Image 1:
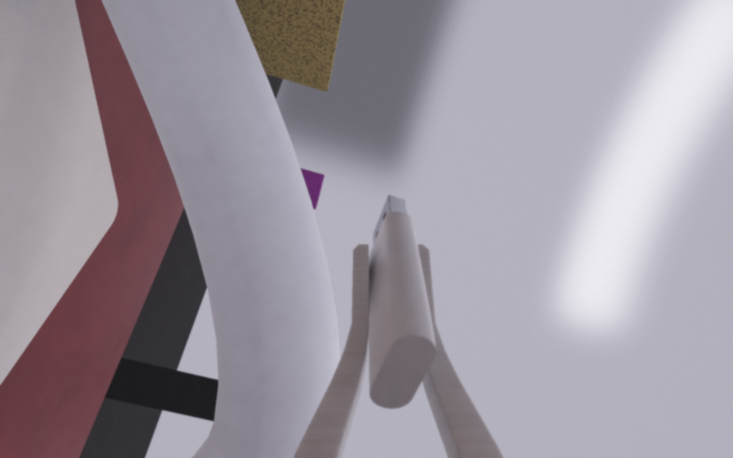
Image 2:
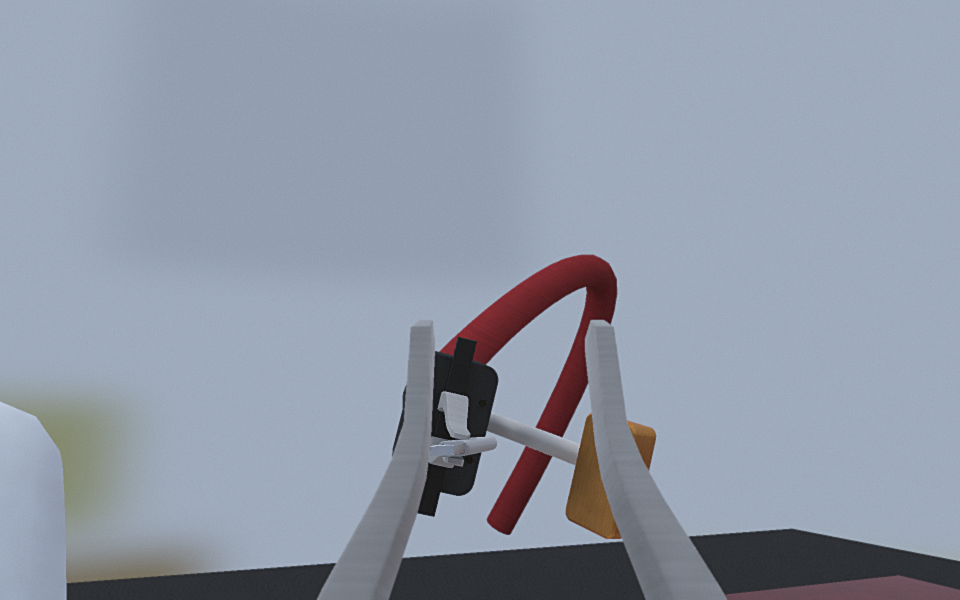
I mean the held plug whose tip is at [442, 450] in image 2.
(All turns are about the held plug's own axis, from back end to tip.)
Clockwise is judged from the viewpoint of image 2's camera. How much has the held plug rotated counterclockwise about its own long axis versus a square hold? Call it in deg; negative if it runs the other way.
19
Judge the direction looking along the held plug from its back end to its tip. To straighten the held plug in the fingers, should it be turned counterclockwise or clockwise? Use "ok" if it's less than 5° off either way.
counterclockwise
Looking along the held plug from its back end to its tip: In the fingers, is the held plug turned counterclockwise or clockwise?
clockwise
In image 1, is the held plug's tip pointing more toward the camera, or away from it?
away
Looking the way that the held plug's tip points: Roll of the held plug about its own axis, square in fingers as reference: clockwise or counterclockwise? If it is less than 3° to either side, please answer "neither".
clockwise
